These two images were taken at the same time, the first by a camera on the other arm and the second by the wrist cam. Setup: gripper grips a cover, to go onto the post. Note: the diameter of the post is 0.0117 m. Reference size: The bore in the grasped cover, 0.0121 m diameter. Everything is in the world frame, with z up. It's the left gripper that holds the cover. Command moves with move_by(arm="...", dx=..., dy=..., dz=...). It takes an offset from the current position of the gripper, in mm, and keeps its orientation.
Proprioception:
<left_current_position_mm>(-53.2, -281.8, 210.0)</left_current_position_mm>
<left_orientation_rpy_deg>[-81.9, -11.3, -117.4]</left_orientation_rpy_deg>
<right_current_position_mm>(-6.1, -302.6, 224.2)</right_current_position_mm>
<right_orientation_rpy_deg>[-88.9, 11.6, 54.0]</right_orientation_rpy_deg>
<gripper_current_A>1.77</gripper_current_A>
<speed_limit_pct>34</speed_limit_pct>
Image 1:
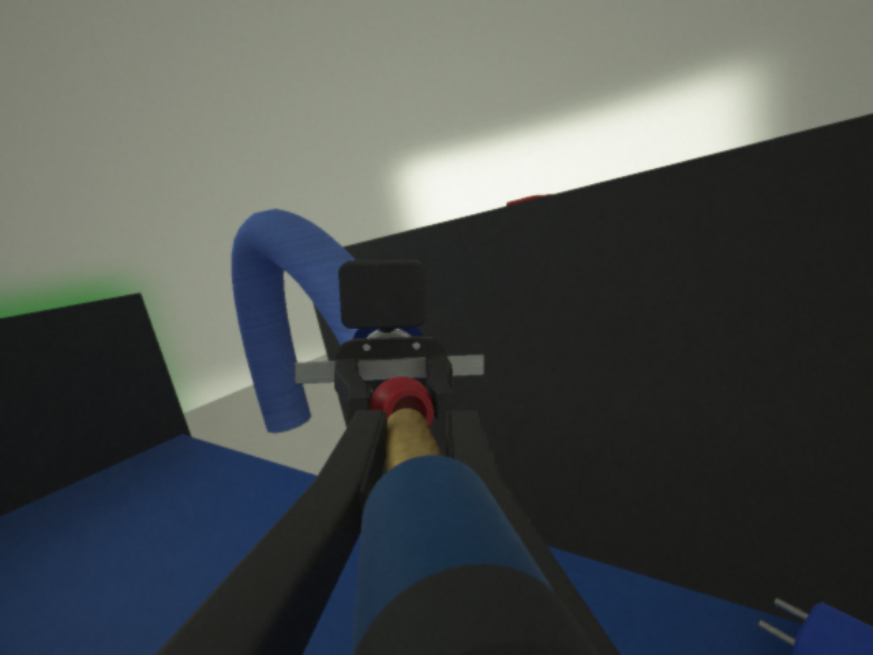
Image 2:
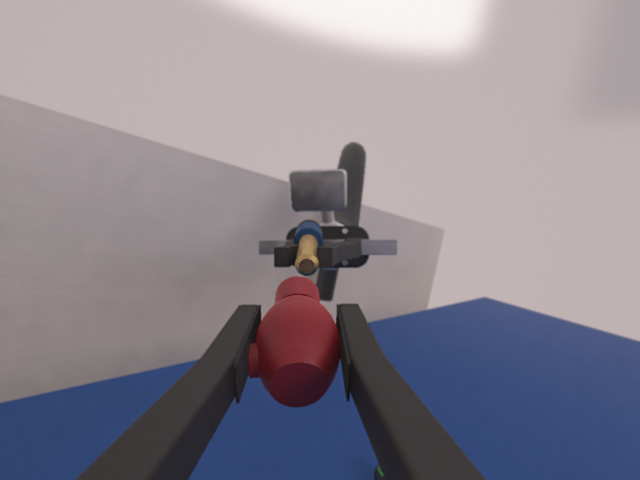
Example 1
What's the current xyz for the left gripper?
(-53.2, -281.8, 210.0)

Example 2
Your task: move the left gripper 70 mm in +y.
move_by(arm="left", dx=0.0, dy=70.0, dz=0.0)
